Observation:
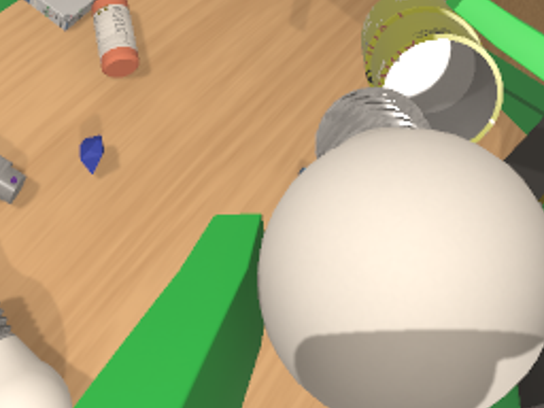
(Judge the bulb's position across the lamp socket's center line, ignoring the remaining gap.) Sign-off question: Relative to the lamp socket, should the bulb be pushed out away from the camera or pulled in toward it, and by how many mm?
In toward the camera, 3 mm
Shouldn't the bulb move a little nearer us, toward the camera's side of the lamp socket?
Yes
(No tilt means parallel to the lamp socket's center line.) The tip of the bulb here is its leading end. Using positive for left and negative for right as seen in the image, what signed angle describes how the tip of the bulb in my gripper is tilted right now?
2.4°
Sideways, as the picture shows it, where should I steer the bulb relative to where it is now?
Further right
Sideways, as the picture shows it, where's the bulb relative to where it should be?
Too far left
